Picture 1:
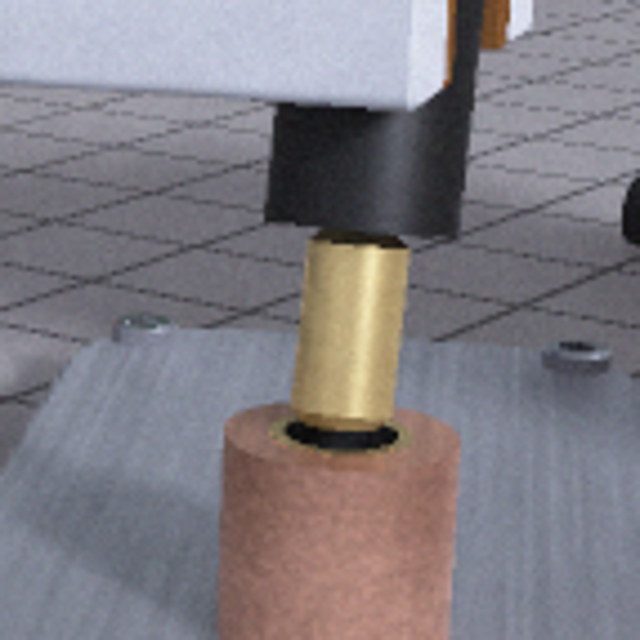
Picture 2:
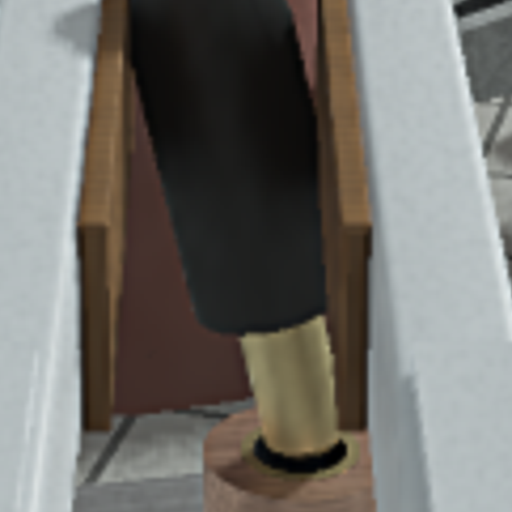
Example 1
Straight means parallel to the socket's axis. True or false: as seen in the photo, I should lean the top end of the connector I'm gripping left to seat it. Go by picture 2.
False
